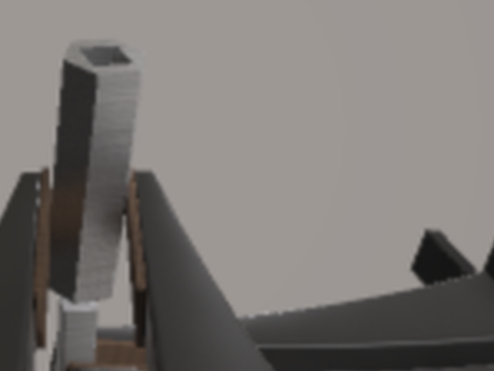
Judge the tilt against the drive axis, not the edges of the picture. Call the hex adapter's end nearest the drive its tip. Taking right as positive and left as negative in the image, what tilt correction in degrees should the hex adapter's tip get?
2°
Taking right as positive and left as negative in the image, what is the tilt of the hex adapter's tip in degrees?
-2°
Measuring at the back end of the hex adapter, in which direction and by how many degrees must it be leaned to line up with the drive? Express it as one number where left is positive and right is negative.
+2°
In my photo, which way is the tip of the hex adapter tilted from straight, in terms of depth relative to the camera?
Away from the camera
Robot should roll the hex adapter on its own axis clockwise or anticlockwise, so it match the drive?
clockwise
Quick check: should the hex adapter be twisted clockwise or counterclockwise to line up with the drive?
clockwise
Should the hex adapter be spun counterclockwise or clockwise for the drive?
Clockwise
